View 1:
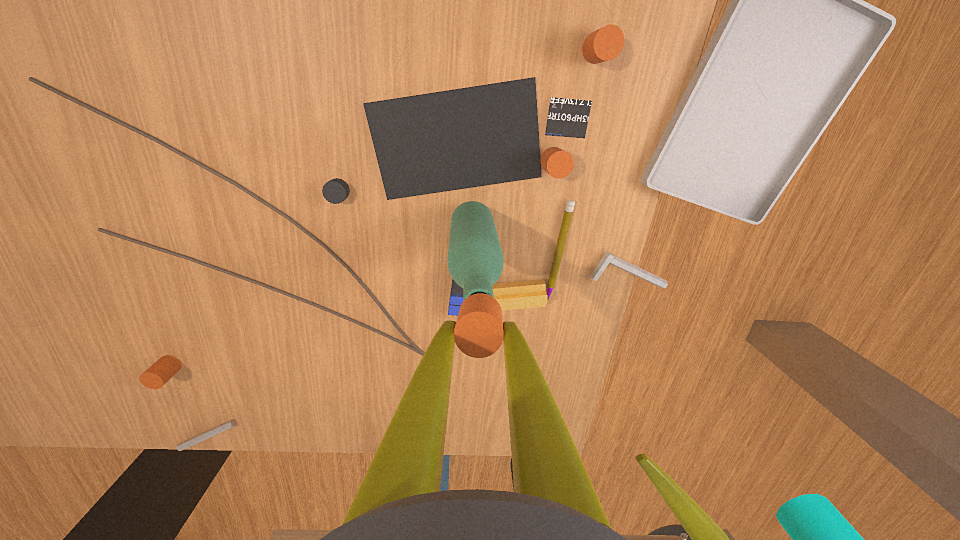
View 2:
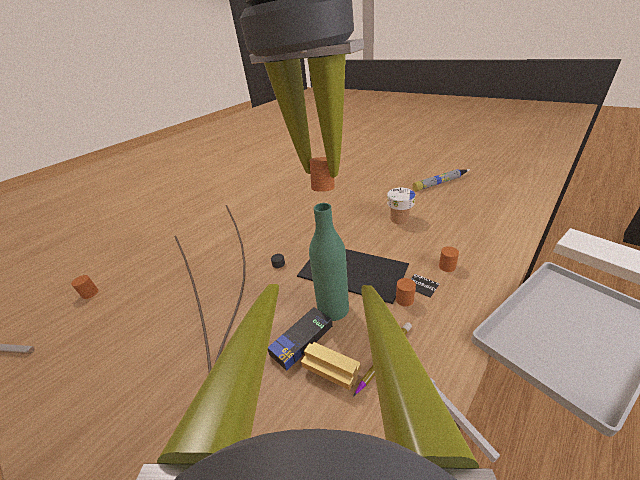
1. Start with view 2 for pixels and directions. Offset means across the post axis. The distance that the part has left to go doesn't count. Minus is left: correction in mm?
-2.2 mm
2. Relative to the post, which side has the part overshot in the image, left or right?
Right
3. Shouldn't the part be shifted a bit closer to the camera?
Yes
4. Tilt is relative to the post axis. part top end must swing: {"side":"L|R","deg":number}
{"side":"L","deg":3.5}
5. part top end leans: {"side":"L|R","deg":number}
{"side":"R","deg":3.5}
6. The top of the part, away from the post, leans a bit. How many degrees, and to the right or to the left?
3.5° to the right
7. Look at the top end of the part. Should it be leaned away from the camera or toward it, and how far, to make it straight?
Toward the camera, 12.5 degrees
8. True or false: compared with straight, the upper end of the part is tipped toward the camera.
False
